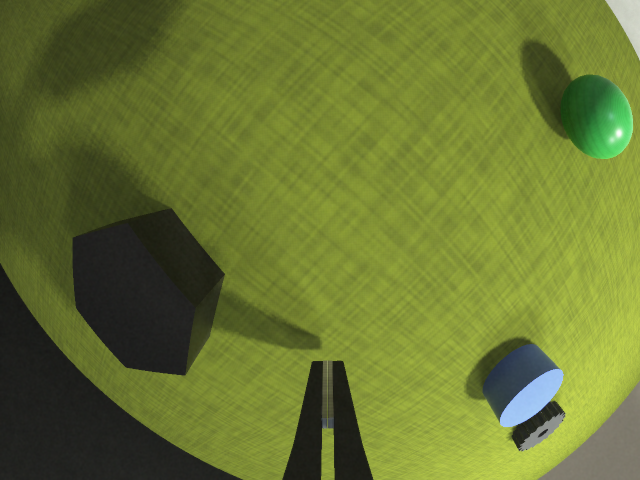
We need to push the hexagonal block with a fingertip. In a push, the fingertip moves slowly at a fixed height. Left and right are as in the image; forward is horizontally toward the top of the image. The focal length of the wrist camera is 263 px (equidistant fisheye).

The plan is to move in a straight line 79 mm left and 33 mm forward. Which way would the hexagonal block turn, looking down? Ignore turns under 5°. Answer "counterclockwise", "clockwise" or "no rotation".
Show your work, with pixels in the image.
The push goes from (327, 365) to (158, 295).
In the image, it goes mostly left.
The center of mass is at (142, 293). Projected to the push's height, it's at (146, 289).
The push's line passes through the center of mass.
Pushing left, through the center of mass, slides it with almost no turn.
Answer: no rotation
